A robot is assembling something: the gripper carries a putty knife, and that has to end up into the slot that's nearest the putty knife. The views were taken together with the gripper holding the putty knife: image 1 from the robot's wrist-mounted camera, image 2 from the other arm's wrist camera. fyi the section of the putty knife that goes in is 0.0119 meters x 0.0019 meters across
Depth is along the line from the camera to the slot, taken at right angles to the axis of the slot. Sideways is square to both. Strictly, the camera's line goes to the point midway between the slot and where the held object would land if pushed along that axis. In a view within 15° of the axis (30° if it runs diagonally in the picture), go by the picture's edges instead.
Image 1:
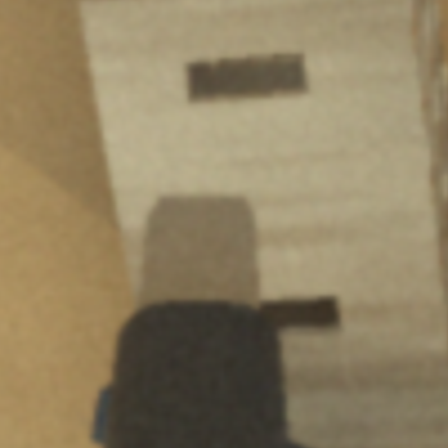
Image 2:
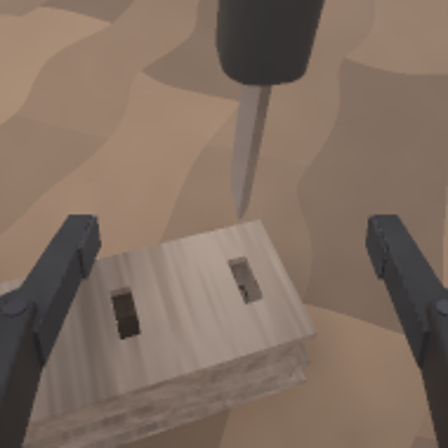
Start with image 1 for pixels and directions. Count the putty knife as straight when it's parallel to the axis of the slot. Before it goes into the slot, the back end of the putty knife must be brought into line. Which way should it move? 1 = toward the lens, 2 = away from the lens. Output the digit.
2
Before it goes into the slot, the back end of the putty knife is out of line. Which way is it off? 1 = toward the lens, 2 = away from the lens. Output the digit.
1
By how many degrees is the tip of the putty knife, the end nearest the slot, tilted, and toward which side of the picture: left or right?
9° to the left
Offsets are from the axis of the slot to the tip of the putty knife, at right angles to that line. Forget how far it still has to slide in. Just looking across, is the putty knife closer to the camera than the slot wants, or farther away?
farther away
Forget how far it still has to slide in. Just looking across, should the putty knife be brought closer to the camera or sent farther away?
closer
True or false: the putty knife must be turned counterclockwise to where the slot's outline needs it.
True
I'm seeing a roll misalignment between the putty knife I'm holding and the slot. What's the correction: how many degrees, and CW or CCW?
9° CCW
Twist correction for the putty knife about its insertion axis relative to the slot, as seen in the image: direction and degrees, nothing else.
counterclockwise 9°
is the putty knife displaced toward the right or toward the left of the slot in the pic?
toward the right
